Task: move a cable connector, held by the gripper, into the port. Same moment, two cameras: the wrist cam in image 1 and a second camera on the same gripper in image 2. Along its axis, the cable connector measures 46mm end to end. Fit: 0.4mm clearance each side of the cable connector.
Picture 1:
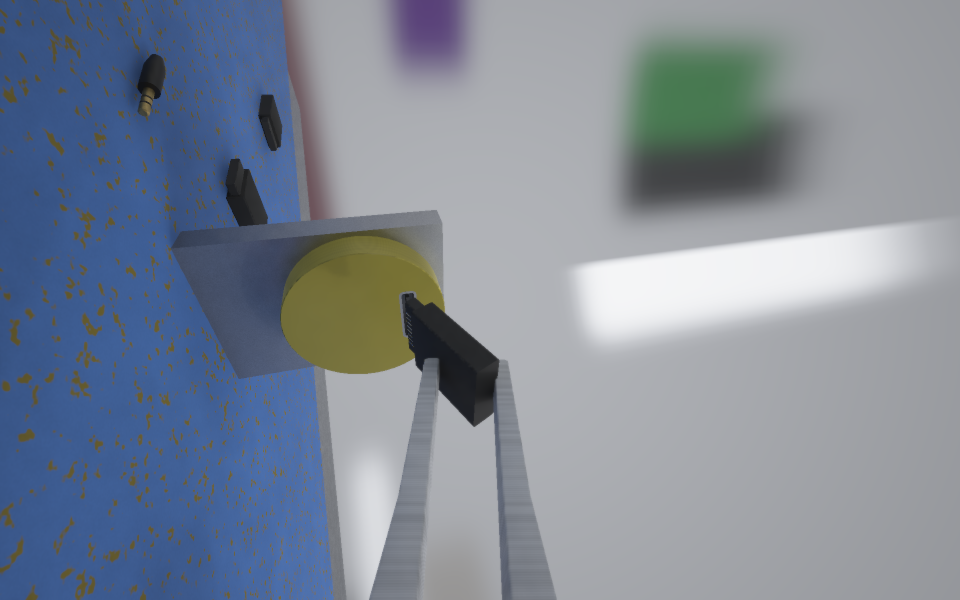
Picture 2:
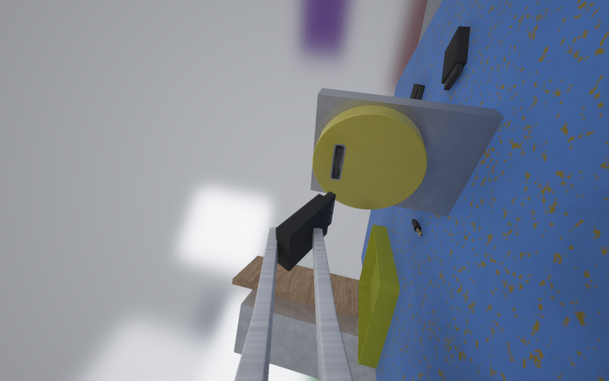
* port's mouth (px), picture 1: (409, 315)
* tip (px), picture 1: (412, 324)
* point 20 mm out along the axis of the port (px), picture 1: (415, 343)
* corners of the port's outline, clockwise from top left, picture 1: (401, 294), (413, 292), (416, 334), (405, 335)
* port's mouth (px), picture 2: (337, 162)
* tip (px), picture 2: (330, 208)
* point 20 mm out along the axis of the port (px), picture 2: (333, 179)
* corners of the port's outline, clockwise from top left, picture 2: (335, 144), (344, 146), (339, 179), (331, 178)
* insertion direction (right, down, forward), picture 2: [0.24, -0.60, 0.76]
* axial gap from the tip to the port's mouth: 2.7 cm
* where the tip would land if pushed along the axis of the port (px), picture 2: (336, 184)
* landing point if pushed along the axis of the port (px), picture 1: (403, 285)
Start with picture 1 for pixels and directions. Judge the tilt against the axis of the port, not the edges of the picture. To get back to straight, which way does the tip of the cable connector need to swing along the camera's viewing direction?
Away from the camera
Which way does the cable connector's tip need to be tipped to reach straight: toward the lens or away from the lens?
Away from the lens, by 2.7°.
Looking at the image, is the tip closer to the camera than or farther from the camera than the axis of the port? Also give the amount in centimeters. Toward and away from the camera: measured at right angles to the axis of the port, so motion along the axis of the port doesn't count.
closer, 1.8 cm
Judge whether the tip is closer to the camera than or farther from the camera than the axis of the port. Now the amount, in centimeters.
closer, 1.8 cm
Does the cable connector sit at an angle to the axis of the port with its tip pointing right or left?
left
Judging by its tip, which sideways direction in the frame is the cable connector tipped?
Left
